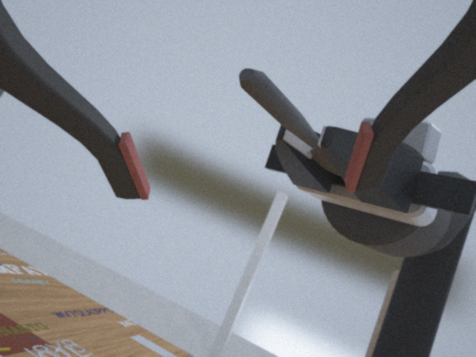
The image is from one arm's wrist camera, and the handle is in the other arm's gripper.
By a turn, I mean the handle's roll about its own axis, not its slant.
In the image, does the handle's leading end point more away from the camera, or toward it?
toward
